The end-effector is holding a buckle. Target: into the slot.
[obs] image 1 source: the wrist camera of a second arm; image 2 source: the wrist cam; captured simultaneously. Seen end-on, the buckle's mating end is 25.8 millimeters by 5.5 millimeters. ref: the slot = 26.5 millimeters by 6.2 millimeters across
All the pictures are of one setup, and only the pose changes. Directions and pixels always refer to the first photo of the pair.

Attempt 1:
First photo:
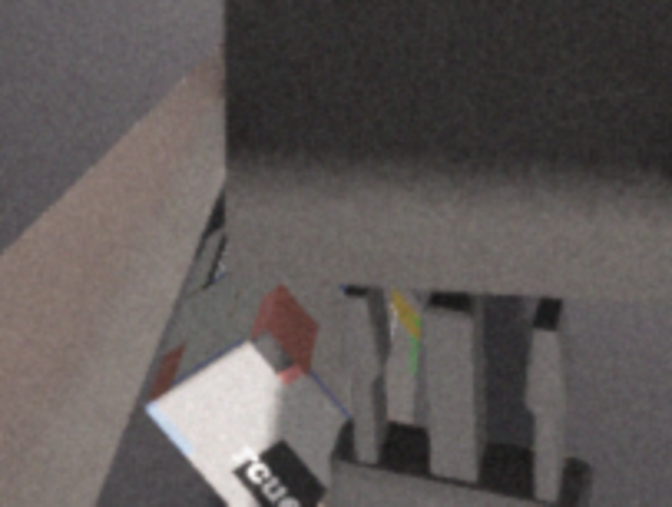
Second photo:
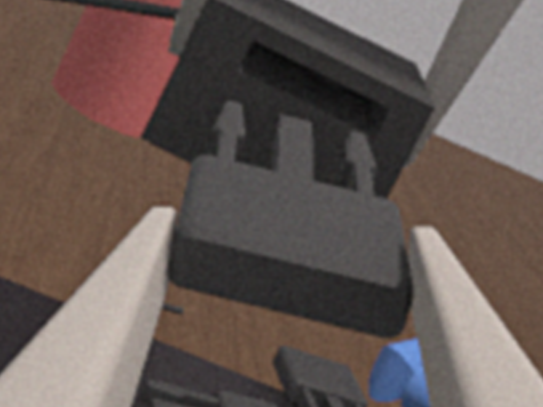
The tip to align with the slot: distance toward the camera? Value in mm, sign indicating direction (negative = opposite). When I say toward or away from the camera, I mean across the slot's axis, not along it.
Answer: 5.8
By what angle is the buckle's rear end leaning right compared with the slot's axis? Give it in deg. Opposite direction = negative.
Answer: 4
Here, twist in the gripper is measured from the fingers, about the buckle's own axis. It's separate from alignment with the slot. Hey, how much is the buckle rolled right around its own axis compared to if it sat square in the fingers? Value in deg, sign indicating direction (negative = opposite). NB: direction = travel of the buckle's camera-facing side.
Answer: 11

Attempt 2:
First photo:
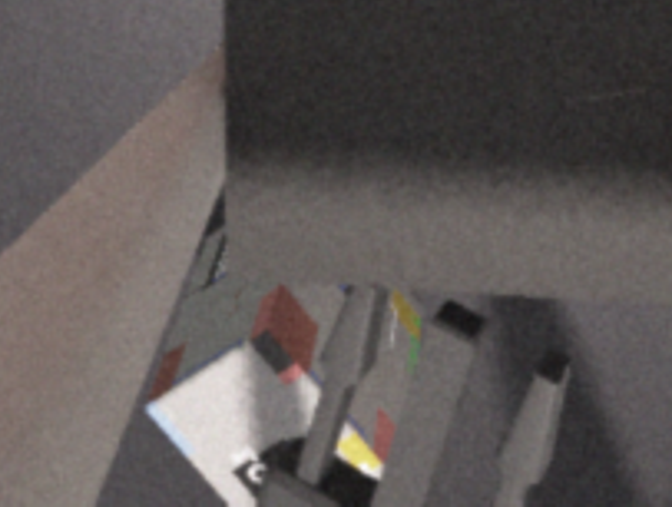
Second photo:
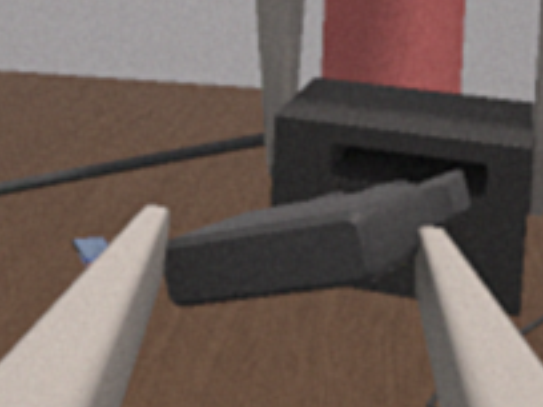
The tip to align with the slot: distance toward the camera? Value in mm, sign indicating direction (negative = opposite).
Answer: 1.9
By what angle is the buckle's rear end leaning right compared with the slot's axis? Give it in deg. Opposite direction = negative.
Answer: -14
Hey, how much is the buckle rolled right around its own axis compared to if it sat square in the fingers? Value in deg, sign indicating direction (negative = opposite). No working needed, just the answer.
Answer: -18
